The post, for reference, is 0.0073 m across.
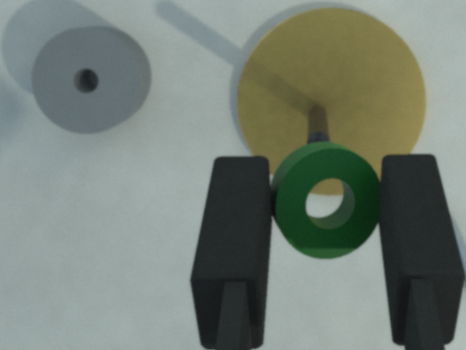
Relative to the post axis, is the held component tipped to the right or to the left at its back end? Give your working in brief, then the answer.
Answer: Leading end at (320, 193)
10 mm back along its center line: (333, 206)
If it were straight, that would be at (321, 208)
The difference has a component of 12.5 px to the right
At about 5.15 px/mm, that's 12.5 / 5.15 = 2.4 mm
Its back end leans asin(2.4 / 10) = 14° that way, so its leading end points to the left
Final answer: Right
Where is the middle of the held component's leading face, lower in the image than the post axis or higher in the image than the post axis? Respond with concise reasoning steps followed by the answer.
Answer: Leading end at (320, 193), post at (318, 144)
Gap along the axis ≈ 63.2 mm
Pushed straight on, it lands at (318, 134)
Its miss has a component of 10.5 px toward the top of the picture
Scale that way ≈ 3.18 px/mm
Offset = 10.5 / 3.18 = 3.3 mm
Final answer: Higher
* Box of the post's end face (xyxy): [312, 138, 324, 150]
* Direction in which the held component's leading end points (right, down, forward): [-0.27, -0.02, 0.96]
